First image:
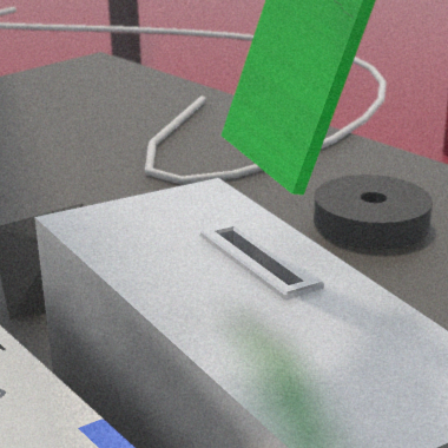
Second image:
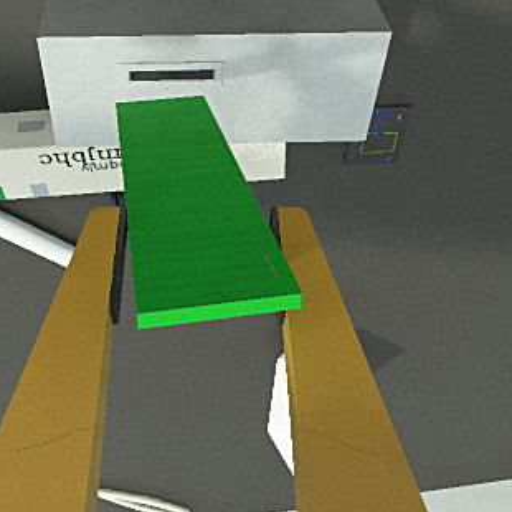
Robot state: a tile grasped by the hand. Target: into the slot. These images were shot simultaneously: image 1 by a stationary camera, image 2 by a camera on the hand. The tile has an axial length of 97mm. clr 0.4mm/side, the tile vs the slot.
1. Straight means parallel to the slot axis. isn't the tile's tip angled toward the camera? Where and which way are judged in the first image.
yes

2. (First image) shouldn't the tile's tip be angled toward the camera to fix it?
no

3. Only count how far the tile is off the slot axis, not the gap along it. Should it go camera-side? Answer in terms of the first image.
Yes.

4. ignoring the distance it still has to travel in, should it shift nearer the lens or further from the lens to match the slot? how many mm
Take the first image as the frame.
nearer the lens, 4 mm

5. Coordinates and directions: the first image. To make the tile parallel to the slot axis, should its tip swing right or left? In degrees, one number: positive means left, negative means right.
-18
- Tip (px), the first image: (260,165)
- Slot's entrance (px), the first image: (260,254)
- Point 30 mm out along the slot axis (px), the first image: (260,107)
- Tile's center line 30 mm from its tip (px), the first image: (313,15)
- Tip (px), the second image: (160,103)
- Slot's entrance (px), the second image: (172,76)
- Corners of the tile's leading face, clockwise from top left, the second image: (115,102), (203,95), (204,104), (116,112)
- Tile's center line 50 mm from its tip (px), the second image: (182,178)
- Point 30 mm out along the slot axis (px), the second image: (173,138)
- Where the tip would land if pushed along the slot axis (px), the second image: (160,70)
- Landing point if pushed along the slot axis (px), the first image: (260,244)

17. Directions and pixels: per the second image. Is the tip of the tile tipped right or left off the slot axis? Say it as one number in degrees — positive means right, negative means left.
-6
